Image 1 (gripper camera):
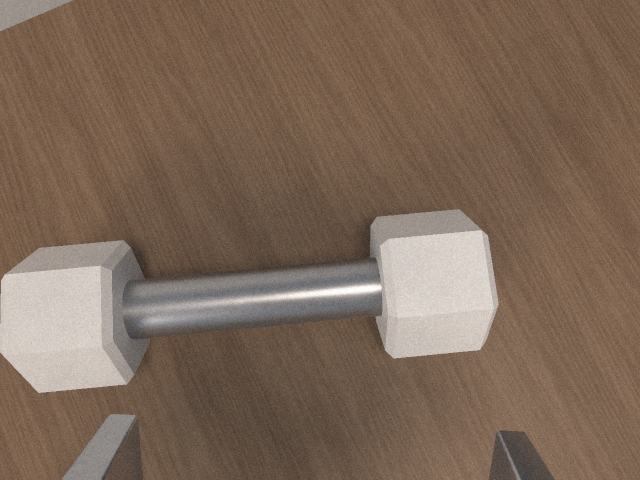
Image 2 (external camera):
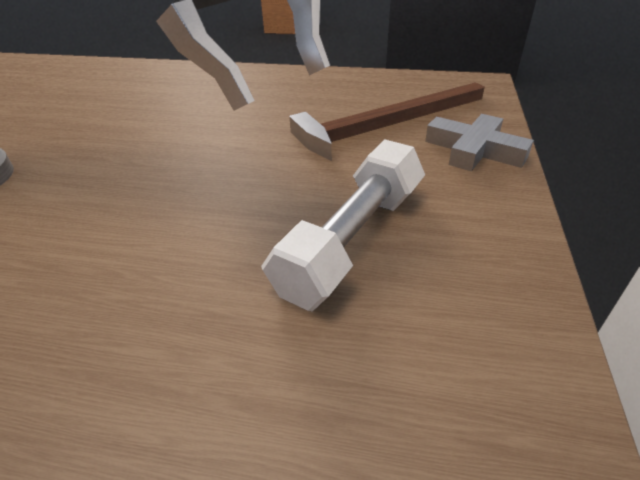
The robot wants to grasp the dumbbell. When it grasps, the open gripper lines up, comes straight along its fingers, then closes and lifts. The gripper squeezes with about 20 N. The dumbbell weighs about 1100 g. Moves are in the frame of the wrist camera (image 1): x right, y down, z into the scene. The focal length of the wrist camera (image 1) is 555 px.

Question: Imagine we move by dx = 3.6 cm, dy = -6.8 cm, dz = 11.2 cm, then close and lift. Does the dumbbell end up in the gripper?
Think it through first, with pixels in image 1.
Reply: Open fingertips: [320, 178] and [495, 184]
Their height above the table: 3.8 cm
Way in: clear.
Between the pads: nothing. They close 0.3 cm to the side of it.
Answer: No.

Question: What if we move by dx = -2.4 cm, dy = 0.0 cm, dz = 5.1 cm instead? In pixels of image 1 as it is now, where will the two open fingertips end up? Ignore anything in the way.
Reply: [115, 386] and [354, 396]

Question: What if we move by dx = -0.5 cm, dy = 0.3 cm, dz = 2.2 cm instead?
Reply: [150, 431] and [441, 443]

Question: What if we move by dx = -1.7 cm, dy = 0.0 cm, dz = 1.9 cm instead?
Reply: [95, 422] and [394, 435]

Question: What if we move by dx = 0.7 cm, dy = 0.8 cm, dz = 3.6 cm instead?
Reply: [212, 433] and [476, 444]

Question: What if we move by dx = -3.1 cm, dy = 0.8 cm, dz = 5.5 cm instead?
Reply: [96, 409] and [330, 419]

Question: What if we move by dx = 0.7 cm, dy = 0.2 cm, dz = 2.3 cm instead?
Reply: [202, 425] and [492, 438]
